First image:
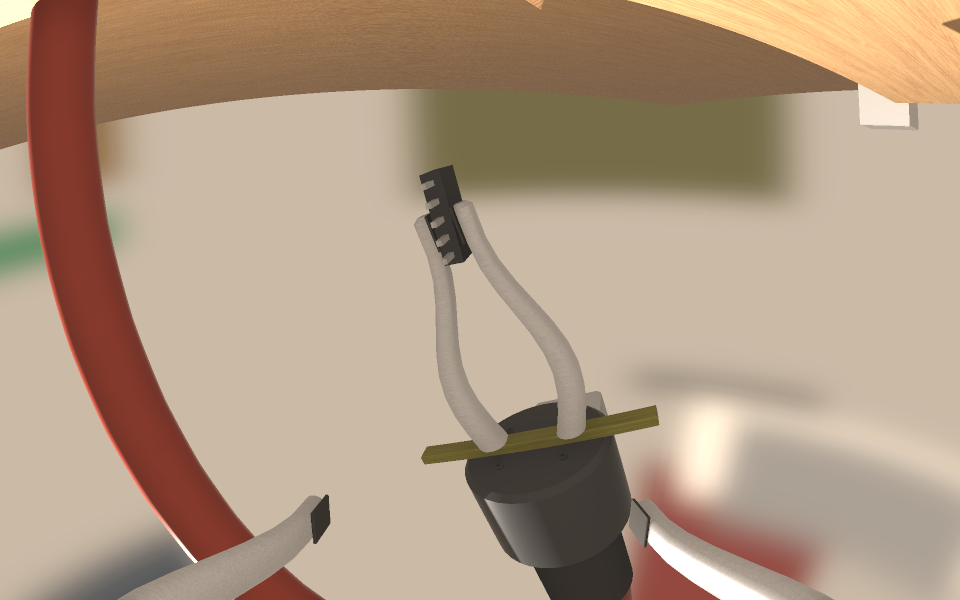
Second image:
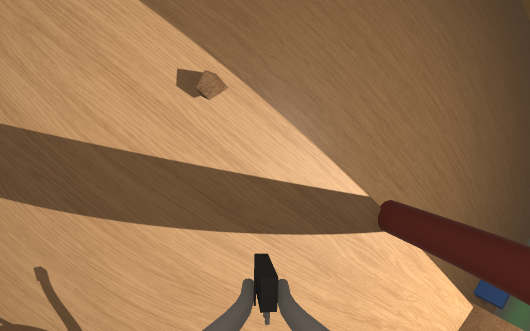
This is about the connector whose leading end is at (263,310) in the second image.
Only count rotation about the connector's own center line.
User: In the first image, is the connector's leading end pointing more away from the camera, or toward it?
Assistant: toward

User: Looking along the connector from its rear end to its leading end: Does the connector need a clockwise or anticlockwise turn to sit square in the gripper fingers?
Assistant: clockwise

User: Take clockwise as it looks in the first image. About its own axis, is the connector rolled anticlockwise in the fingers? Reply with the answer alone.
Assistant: no
